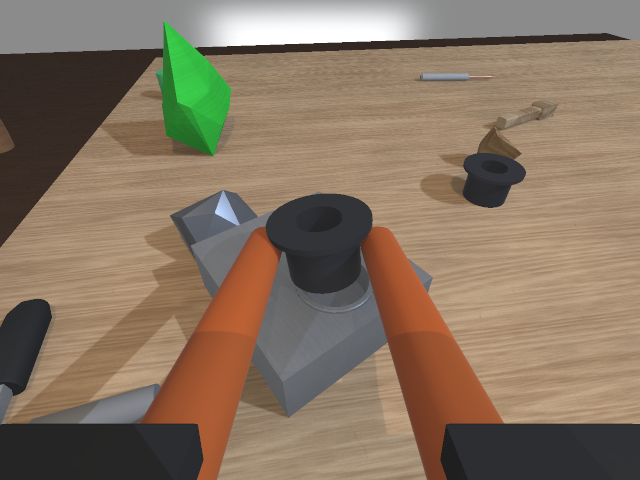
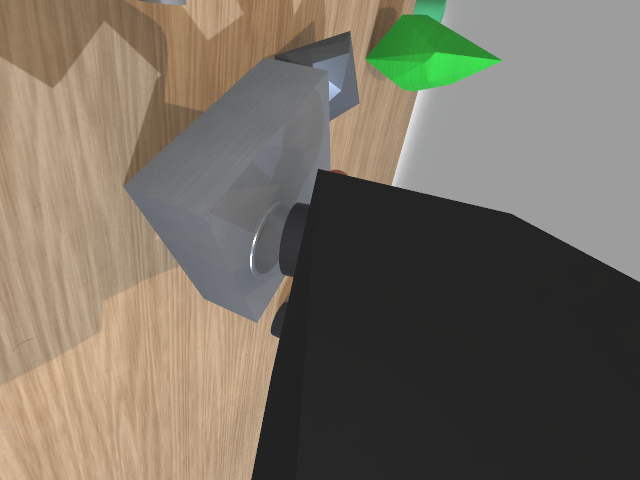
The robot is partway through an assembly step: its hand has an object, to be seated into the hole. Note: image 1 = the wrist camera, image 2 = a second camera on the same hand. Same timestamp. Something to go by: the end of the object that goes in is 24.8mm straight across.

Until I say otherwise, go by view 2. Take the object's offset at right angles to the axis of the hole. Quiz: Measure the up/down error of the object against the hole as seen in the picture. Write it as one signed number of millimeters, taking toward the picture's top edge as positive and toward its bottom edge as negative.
+2.4 mm
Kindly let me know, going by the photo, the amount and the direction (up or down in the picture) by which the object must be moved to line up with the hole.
Down, 2.4 mm
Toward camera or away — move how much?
2.8 mm away from the camera.
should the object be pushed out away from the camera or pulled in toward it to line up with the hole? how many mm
pushed out away from the camera, 2.8 mm
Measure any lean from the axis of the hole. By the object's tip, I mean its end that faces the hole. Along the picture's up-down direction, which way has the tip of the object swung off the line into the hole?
Downward
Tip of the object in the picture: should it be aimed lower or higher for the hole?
higher
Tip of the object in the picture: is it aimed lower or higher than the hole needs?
lower
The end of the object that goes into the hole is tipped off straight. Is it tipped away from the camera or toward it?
toward
